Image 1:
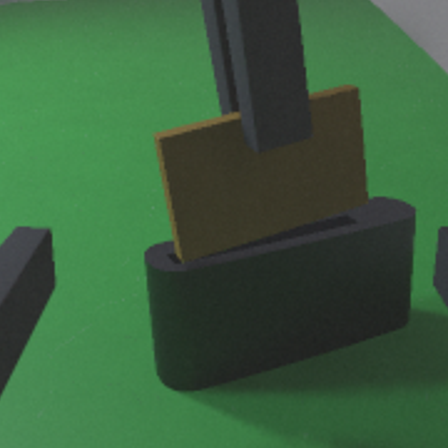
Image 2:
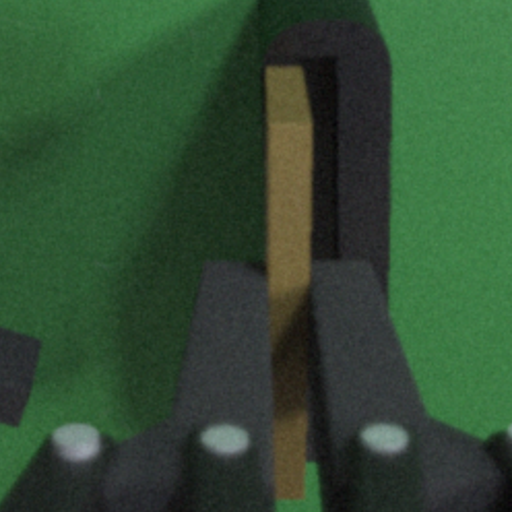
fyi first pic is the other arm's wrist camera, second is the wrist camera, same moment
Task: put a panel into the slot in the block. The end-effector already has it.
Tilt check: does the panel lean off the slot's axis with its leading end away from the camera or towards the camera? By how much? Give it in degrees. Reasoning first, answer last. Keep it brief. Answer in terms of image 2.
If it were straight, the panel would be seen about 27° from end-on
It's seen about 21° from end-on
Its back end leans 27 - 21 = 6° towards the camera, so its leading end points away from the camera
So: away, 6°

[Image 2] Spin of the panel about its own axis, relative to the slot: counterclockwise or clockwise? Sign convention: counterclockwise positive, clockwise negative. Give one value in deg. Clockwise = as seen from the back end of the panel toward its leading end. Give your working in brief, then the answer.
Across its leading end, its midline runs from (265, 236) to (299, 236)
Matched to the slot, that would run from (265, 237) to (299, 236)
So it's rolled about 2° clockwise
So: -2

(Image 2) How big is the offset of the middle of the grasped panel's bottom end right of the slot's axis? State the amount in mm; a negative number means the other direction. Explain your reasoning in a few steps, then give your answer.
Leading end at (282, 236), slot at (317, 221)
Gap along the axis ≈ 5.5 mm
Pushed straight in, it lands at (281, 222)
Its miss has a component of 36.5 px left
Scale that way ≈ 5.65 px/mm
Offset = 36.5 / 5.65 = 6.5 mm
So: -6.5

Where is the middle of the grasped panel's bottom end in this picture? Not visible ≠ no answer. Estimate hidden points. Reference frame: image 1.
(276, 228)

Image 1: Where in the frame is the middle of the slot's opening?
(266, 238)

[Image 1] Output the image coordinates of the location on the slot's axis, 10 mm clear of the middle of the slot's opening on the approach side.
(266, 207)

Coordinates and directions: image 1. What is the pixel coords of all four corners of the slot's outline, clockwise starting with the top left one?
(166, 254), (346, 214), (359, 222), (175, 264)

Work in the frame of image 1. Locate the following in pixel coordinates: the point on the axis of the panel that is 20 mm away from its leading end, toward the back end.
(267, 165)

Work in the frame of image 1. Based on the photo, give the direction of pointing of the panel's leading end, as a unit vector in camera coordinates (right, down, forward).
[0.14, 0.93, 0.33]

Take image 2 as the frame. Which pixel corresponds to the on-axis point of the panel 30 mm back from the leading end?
(286, 307)

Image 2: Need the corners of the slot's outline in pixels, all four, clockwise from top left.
(292, 57), (337, 55), (339, 365), (299, 367)

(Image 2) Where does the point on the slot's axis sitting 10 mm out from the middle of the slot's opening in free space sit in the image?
(321, 247)

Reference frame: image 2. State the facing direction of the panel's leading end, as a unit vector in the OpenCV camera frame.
[0.00, -0.27, 0.96]

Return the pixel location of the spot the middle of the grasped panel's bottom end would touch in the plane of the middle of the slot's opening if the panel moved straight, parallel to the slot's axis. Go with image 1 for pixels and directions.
(276, 246)
